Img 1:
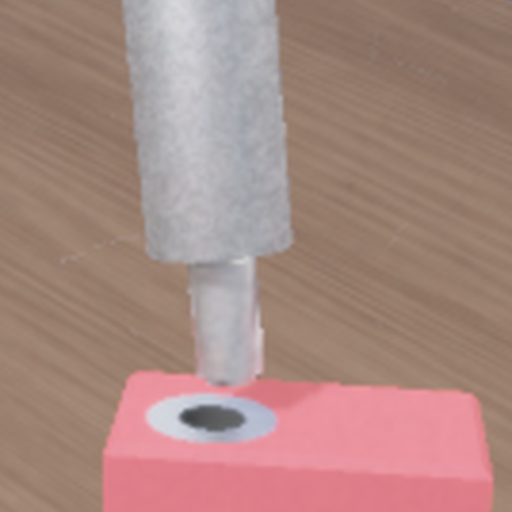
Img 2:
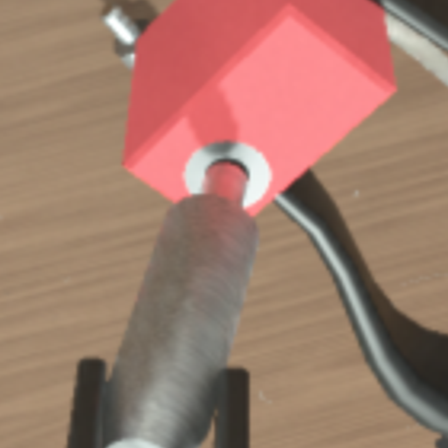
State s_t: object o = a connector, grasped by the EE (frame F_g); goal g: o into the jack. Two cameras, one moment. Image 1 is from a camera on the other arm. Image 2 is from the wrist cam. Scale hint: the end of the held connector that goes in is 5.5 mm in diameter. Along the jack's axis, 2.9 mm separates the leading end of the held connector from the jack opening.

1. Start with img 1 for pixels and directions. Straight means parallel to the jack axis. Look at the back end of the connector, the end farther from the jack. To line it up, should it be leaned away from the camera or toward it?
Toward it
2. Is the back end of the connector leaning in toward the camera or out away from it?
away
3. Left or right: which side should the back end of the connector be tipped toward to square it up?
Right
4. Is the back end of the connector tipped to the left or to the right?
left
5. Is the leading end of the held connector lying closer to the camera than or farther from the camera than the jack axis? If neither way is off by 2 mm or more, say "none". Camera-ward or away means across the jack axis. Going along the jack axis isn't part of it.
none
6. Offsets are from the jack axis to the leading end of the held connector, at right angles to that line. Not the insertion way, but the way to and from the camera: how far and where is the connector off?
1.1 mm too far from the camera
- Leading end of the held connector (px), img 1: (231, 381)
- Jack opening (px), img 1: (212, 418)
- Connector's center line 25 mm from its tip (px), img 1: (204, 69)
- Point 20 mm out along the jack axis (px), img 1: (222, 178)
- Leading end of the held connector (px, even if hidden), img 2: (227, 177)
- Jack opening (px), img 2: (227, 175)
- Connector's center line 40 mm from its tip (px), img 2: (158, 404)
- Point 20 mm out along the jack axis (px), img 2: (225, 275)
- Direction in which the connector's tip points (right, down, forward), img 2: [0.21, -0.64, 0.74]
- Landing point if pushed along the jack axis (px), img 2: (227, 164)
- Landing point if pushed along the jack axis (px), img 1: (230, 414)
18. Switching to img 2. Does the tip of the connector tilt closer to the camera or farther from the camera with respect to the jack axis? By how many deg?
Closer, 2°
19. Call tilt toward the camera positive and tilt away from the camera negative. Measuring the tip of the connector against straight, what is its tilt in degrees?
+2°
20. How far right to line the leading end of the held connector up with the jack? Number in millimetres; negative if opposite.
0.0
